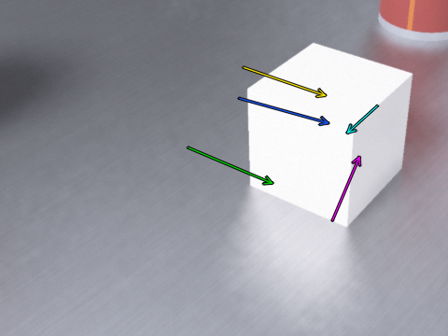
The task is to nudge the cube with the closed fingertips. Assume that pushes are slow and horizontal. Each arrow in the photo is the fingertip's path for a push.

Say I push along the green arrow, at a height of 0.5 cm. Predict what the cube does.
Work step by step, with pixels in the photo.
The push goes from (188, 147) to (272, 183).
In the photo, it goes mostly right.
The center of mass is at (329, 131). Projected to the push's height, it's at (327, 167).
The push's line passes below the center of mass.
Pushing right, below the center of mass, turns it counterclockwise.
Answer: It slides, and turns counterclockwise by about 30° (seen from above).
